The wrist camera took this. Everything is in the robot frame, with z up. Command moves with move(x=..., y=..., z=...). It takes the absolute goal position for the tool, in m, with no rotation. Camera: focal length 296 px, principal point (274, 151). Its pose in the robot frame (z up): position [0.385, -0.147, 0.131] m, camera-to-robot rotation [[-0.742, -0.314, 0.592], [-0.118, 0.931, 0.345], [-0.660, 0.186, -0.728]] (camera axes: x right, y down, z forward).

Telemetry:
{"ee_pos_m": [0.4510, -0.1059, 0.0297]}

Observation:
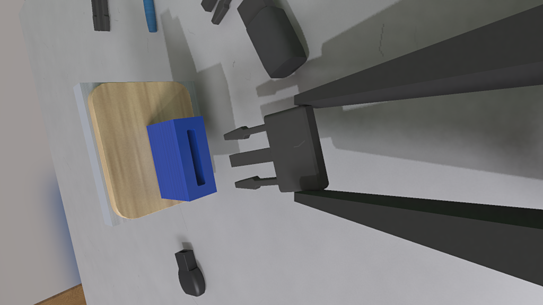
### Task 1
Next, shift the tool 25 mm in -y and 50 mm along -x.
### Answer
move(x=0.4010, y=-0.1309, z=0.0297)
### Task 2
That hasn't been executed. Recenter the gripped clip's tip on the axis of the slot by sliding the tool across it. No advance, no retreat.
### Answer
move(x=0.4524, y=-0.1093, z=0.0345)
